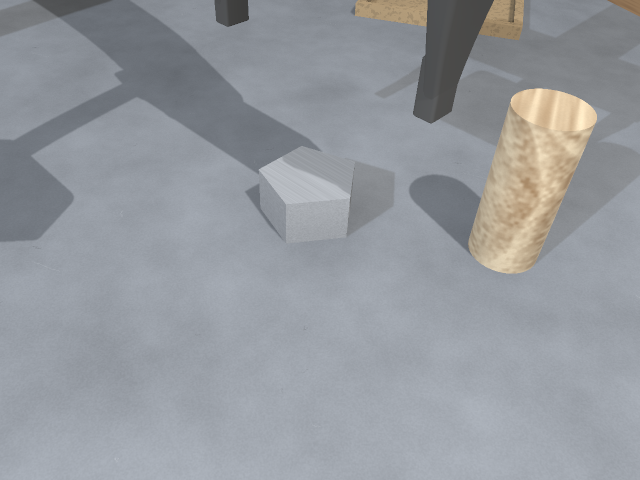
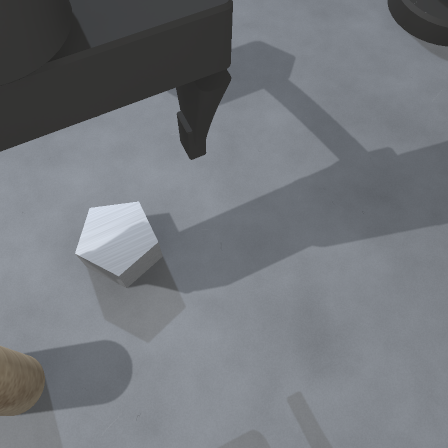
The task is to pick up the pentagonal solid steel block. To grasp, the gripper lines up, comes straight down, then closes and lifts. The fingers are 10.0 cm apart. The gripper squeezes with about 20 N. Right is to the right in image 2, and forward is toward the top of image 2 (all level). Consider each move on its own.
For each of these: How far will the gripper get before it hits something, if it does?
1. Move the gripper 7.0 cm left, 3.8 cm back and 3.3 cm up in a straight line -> All the way
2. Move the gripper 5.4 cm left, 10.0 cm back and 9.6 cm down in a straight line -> About 5.1 cm
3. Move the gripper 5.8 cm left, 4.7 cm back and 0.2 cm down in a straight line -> All the way
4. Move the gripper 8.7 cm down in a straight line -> About 8.1 cm
